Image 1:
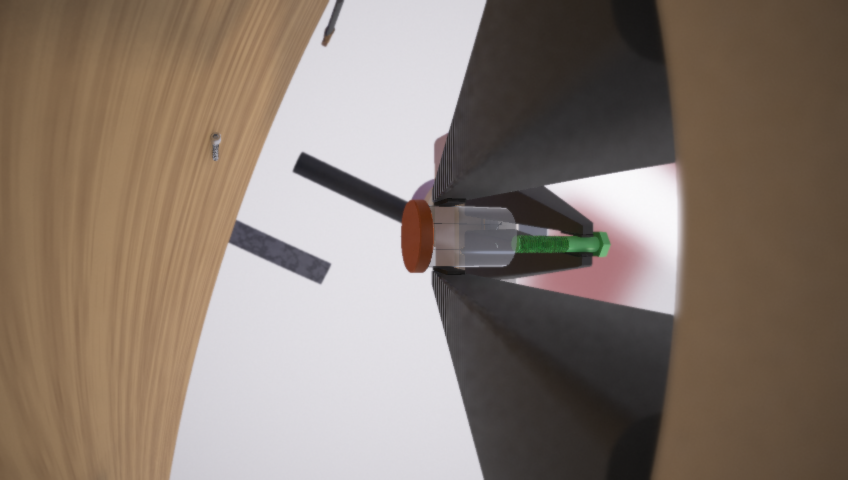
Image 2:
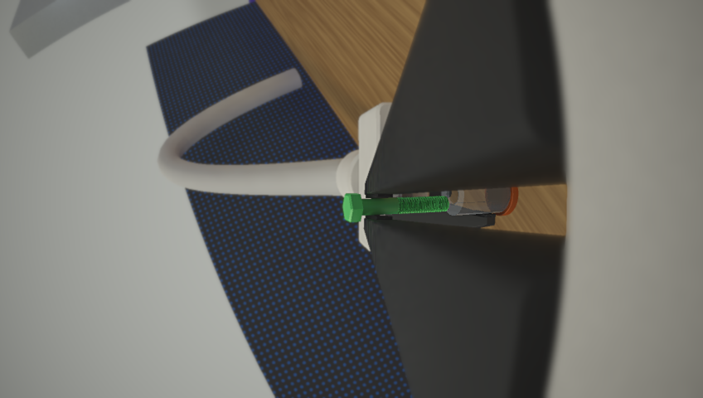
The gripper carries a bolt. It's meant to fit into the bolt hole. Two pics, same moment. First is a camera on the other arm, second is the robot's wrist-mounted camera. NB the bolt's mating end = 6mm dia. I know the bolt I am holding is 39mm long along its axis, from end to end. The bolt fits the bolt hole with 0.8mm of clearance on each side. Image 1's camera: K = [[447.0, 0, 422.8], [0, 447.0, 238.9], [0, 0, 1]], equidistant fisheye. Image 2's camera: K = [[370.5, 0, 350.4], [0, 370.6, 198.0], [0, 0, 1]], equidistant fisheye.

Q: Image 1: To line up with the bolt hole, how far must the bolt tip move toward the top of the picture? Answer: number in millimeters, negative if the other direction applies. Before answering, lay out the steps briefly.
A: Leading end at (515, 243), bolt hole at (502, 237)
Gap along the axis ≈ 11.5 mm
Pushed straight in, it lands at (484, 243)
Its miss has a component of 7.0 px toward the bottom of the picture
Scale that way ≈ 3.16 px/mm
Offset = 7.0 / 3.16 = 2.2 mm
Answer: 2.2

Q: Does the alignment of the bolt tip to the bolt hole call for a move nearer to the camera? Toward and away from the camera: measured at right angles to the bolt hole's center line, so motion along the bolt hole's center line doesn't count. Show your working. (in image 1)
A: Leading end at (515, 243), bolt hole at (502, 237)
Gap along the axis ≈ 11.5 mm
Pushed straight in, it lands at (484, 243)
Its miss has a component of 17.9 px further from the camera
Scale that way ≈ 1.4 px/mm
Offset = 17.9 / 1.4 = 12.8 mm
Answer: yes

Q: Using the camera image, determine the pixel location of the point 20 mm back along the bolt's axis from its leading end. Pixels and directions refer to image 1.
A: (563, 244)

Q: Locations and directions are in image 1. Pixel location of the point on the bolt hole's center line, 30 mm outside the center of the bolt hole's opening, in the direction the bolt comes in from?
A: (581, 237)

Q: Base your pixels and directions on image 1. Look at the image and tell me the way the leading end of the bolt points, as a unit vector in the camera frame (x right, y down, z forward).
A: [-0.95, -0.01, -0.30]

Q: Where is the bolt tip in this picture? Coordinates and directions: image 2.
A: (445, 203)

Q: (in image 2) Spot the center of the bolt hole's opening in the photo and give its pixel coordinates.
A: (452, 194)

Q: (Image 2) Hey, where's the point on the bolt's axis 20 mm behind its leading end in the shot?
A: (397, 205)

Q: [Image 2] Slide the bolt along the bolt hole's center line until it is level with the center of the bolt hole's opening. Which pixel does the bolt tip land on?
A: (469, 202)

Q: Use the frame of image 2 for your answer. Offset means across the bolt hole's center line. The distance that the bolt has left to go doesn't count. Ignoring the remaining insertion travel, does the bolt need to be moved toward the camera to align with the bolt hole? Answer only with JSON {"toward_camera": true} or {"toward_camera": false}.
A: {"toward_camera": false}

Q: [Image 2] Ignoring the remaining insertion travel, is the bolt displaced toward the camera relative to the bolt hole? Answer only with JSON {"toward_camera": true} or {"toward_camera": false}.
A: {"toward_camera": true}
